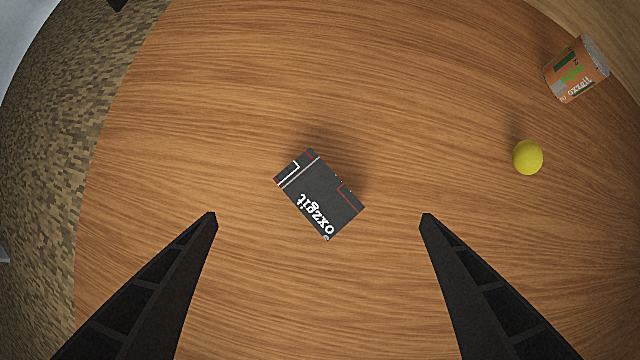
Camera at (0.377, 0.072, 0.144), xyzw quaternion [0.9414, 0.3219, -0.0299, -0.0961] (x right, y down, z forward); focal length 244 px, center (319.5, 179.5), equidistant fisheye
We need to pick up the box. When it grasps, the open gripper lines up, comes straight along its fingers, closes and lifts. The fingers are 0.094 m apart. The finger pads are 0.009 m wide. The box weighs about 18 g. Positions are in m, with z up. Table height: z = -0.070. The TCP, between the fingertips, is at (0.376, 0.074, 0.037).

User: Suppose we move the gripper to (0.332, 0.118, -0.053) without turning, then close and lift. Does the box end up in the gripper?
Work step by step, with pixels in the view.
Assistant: Open fingertips: (255, 152) and (364, 152)
Their height above the table: 0.017 m
Way in: clear.
The fingers overlap it by 0.018 m from their tips.
They meet a corner or a slope.
That's too steep for friction to hold.
Answer: No.
